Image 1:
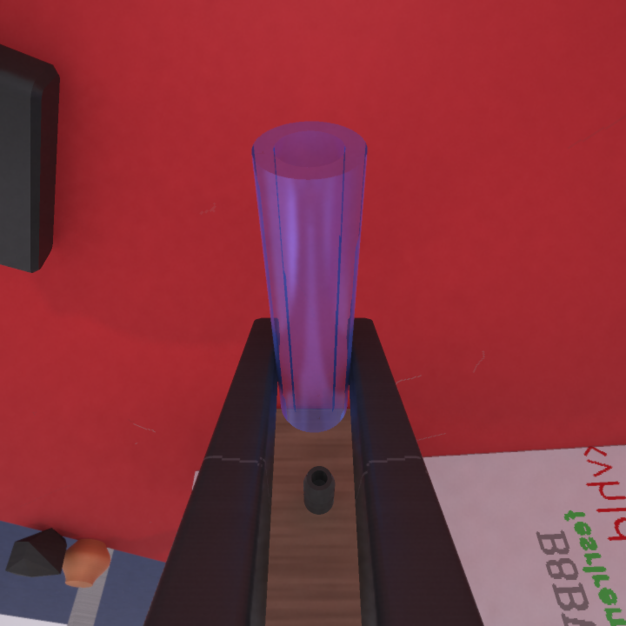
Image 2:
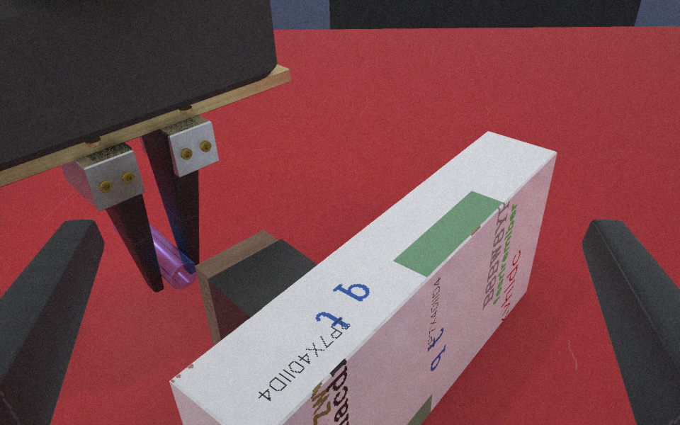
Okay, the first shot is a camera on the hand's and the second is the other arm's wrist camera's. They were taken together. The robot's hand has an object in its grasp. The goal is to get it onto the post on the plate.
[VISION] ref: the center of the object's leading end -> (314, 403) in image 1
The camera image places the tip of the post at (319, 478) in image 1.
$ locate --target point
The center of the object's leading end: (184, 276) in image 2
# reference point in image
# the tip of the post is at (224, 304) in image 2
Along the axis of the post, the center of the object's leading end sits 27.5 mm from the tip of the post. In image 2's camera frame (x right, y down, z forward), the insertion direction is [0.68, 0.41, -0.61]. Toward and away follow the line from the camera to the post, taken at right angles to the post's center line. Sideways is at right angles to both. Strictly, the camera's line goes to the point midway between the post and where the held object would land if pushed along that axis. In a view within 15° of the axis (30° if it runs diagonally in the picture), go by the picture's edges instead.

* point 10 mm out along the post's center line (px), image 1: (319, 458)
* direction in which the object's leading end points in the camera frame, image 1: [0.01, 0.67, 0.74]
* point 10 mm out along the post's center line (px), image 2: (209, 291)
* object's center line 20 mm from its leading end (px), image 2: (160, 253)
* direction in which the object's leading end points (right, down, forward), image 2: [0.69, 0.42, -0.60]
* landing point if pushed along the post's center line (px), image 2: (222, 311)
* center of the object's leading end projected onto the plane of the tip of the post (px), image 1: (313, 467)
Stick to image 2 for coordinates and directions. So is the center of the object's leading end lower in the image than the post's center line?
yes
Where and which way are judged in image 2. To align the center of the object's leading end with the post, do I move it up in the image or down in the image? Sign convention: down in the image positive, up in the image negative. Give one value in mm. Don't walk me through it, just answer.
-2
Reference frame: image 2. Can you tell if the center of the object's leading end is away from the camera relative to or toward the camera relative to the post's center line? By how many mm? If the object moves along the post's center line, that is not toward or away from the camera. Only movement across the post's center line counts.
away, 2 mm
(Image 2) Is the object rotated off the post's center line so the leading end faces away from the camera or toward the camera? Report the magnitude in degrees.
away, 0.8°
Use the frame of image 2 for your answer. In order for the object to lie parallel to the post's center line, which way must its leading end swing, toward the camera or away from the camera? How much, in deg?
toward, 0.8°
